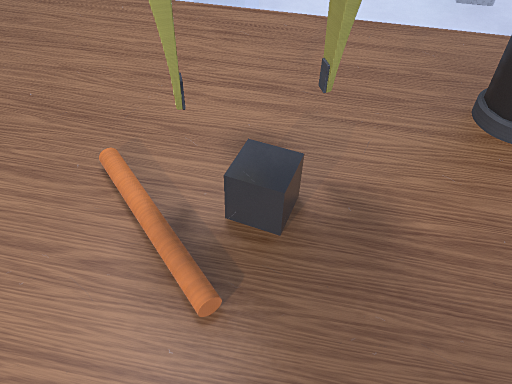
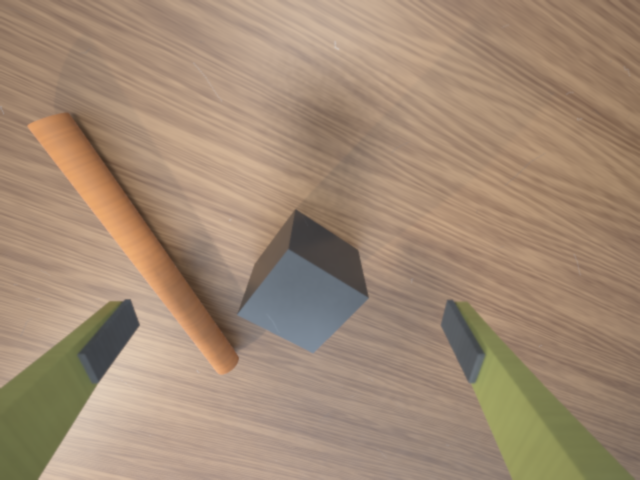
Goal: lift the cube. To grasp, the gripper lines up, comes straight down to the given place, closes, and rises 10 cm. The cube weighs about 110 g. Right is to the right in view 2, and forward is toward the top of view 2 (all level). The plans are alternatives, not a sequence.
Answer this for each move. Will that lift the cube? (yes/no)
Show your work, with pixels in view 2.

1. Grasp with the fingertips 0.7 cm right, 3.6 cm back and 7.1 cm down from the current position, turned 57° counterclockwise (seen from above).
Open fingertips: (271, 332) and (367, 209)
Their height above the table: 1.8 cm
Way in: clear.
The fingers overlap it by 3.0 cm from their tips.
Width at the pads: 4.9 cm
Once gripped, the pads press on it head-on.
Weight: about 110 g
Center of mass: (304, 278), 0.7 cm horizontally from the middle of where it's gripped
The pads can hold that.
Answer: yes

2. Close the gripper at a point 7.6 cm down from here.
Open fingertips: (206, 220) and (395, 220)
Their height above the table: 1.3 cm
Way in: clear.
The fingers overlap it by 3.6 cm from their tips.
They meet a corner or a slope.
That's too steep for friction to hold.
Answer: no

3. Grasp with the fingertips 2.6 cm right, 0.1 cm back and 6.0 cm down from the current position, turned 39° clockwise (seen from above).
Open fingertips: (264, 170) and (418, 287)
Their height above the table: 3.0 cm
Way in: clear.
Between the pads: nothing. They close 0.8 cm to the side of it.
Answer: no

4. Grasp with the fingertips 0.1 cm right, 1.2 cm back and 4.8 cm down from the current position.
Open fingertips: (195, 265) and (407, 265)
Their height above the table: 4.2 cm
Way in: clear.
The fingers overlap it by 0.7 cm from their tips.
They meet a corner or a slope.
That's too steep for friction to hold.
Answer: no

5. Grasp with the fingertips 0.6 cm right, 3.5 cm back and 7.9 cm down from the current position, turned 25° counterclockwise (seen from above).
Open fingertips: (239, 297) and (392, 236)
Their height above the table: 1.0 cm
Way in: clear.
The fingers overlap it by 3.9 cm from their tips.
Width at the pads: 6.0 cm
Once gripped, the pads press on it about 20° from head-on.
Weight: about 110 g
Center of mass: (304, 278), 0.5 cm horizontally from the middle of where it's gripped
The pads can hold that.
Answer: yes
